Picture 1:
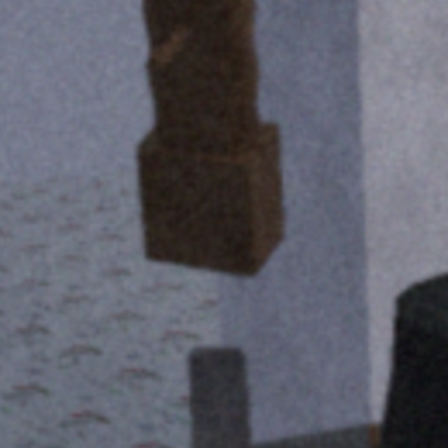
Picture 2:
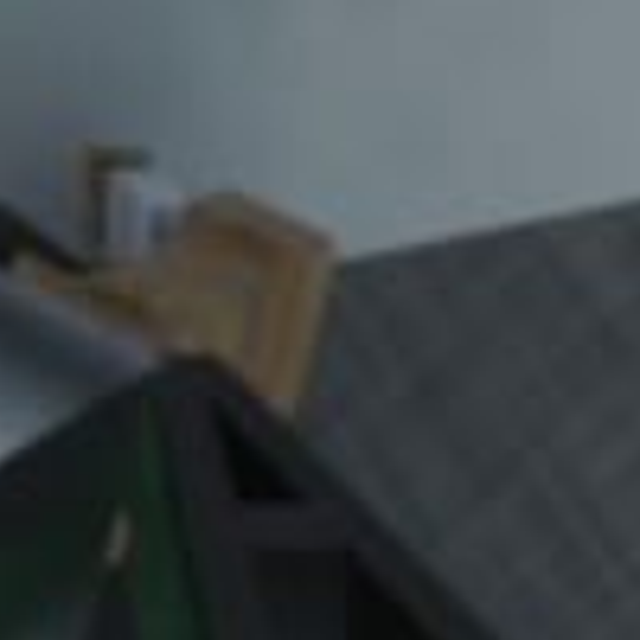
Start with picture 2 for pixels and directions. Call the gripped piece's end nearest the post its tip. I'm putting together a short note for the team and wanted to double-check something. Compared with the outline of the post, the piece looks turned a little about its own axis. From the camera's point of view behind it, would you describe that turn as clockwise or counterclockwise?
Clockwise
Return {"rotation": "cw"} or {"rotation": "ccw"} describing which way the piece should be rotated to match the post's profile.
{"rotation": "ccw"}
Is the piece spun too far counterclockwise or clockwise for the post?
Clockwise
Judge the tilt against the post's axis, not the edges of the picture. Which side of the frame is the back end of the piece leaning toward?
Left
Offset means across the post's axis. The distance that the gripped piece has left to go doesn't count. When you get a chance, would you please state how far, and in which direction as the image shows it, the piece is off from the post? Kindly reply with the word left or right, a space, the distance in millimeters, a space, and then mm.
right 4 mm
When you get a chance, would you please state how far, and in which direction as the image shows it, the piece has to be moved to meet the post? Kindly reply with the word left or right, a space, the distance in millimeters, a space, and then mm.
left 4 mm
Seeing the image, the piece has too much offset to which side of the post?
The right
